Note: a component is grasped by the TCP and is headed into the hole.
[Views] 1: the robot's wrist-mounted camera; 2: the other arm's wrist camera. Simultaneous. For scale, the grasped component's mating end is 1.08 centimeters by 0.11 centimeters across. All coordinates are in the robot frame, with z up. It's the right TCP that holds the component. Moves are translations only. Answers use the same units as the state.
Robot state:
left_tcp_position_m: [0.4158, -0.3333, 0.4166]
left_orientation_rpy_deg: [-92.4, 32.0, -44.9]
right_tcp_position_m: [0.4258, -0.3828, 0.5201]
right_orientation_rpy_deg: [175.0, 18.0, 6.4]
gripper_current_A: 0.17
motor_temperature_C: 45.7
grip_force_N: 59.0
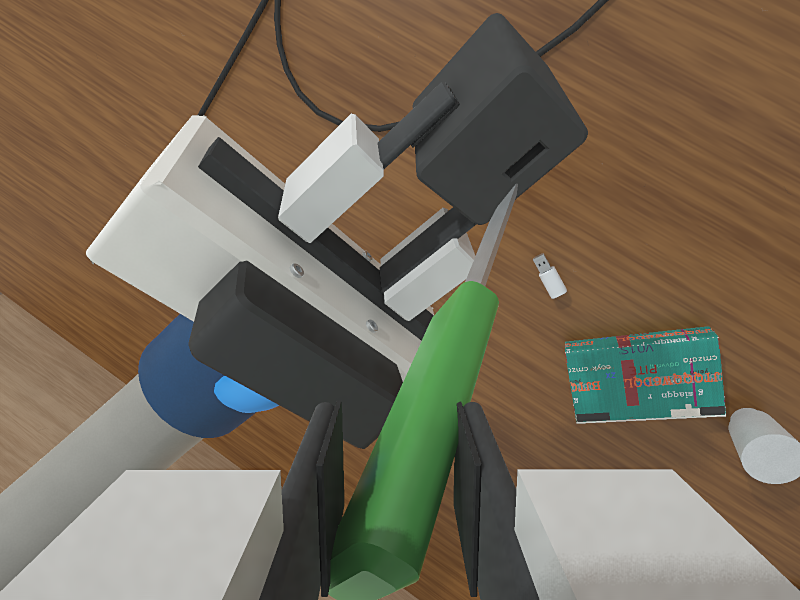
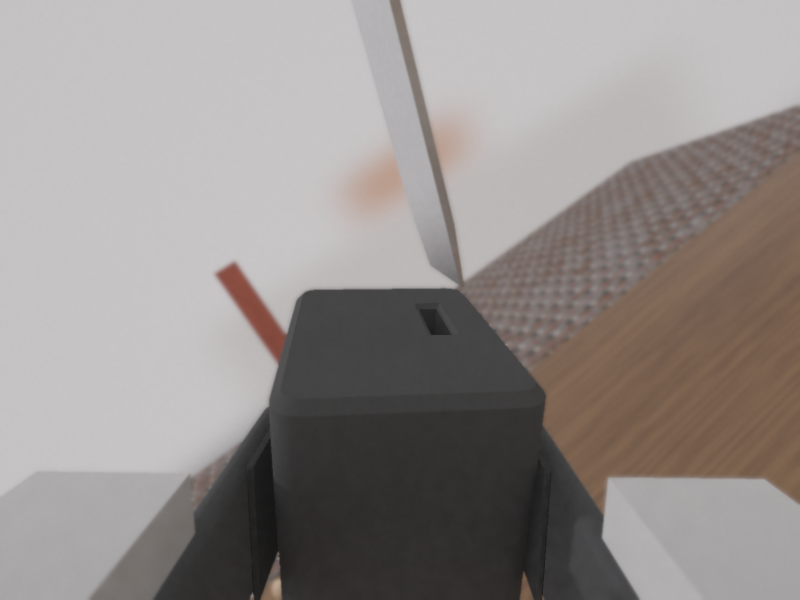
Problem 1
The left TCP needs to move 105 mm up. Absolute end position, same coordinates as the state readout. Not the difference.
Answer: [0.4158, -0.3333, 0.5216]
